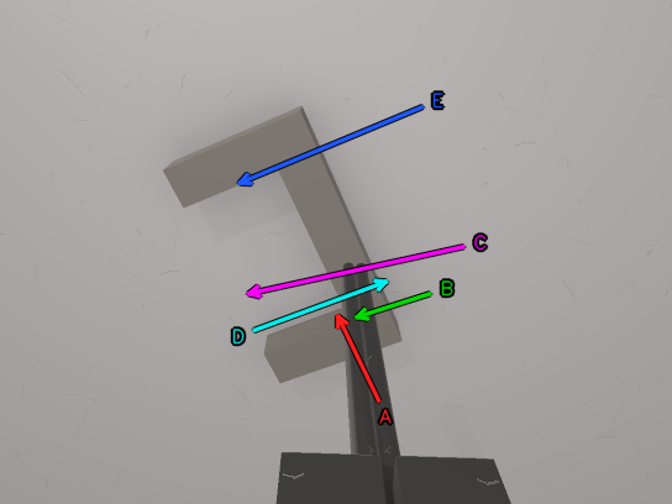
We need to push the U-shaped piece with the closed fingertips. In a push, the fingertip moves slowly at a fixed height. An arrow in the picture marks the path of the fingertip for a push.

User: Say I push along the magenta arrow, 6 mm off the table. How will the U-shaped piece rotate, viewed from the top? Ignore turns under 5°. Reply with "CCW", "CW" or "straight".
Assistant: CW
